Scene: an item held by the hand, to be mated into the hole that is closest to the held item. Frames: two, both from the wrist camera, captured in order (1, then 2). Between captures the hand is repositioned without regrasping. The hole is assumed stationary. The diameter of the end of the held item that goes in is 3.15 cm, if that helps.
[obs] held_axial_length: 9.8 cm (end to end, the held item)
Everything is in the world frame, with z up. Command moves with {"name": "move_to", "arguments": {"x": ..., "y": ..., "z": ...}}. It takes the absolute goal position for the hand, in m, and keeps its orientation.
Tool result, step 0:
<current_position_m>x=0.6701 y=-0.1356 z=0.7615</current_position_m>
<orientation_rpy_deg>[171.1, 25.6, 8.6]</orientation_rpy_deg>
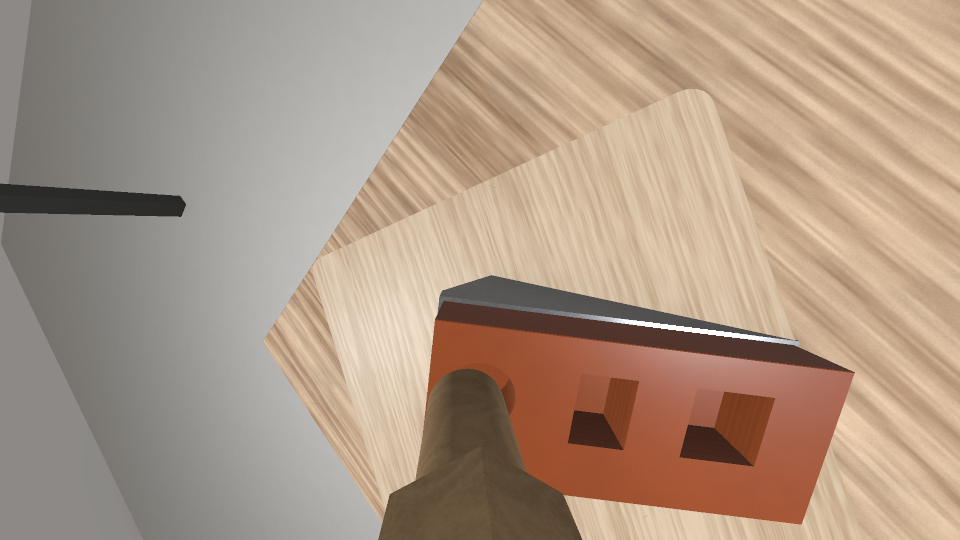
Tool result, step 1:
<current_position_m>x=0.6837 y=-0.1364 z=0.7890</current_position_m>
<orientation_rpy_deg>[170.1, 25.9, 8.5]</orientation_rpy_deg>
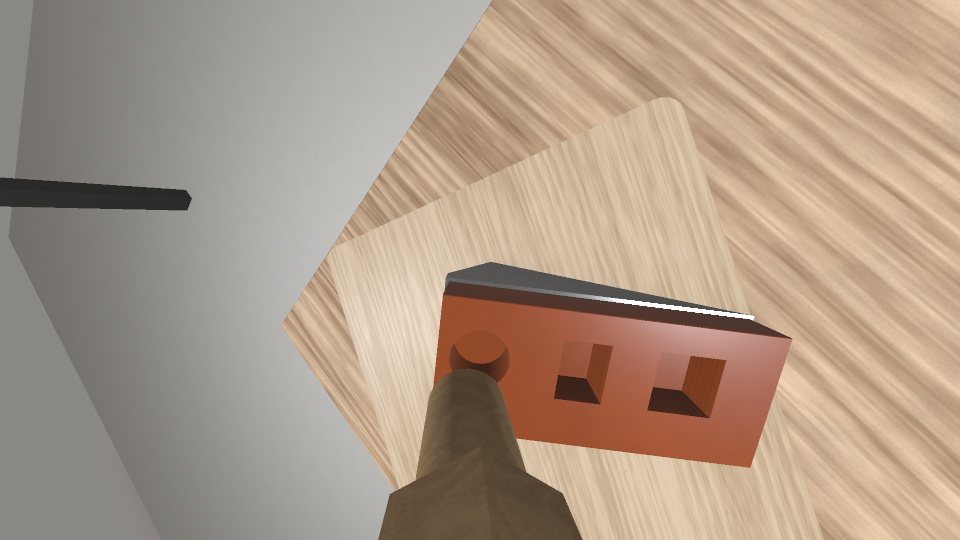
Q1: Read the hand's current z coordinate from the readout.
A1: 0.7890
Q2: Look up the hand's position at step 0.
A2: x=0.6701 y=-0.1356 z=0.7615
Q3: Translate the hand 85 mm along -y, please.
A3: {"name": "move_to", "arguments": {"x": 0.6837, "y": -0.2214, "z": 0.7890}}
